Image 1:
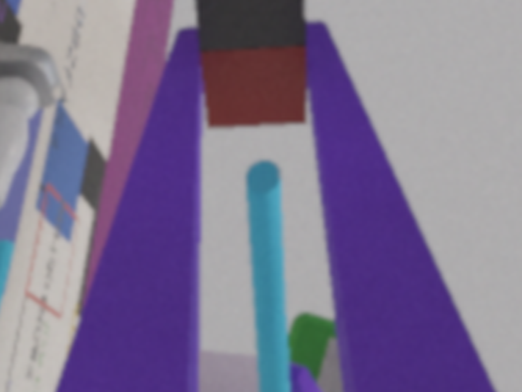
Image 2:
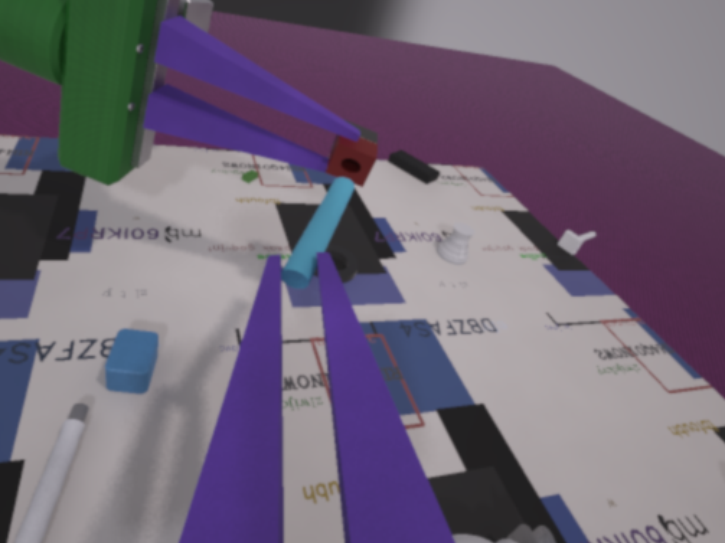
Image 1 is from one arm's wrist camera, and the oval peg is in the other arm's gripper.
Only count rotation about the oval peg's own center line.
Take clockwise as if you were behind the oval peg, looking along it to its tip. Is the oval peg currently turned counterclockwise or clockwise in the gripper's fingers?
Clockwise
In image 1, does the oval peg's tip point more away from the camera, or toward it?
Toward
